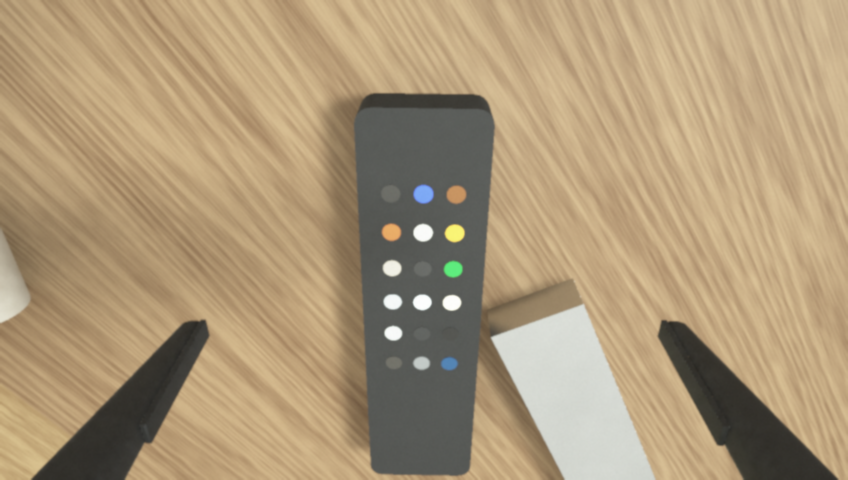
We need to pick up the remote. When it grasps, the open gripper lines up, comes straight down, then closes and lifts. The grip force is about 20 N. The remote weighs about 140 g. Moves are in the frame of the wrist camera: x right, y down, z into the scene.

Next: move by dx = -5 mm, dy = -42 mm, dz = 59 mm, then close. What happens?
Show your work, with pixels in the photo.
Open fingertips: (257, 179) and (571, 178)
Their height above the table: 29 mm
Way in: clear.
Between the pads: nothing. They close 10 mm short of it.
Answer: The fingers miss it, and close on air.
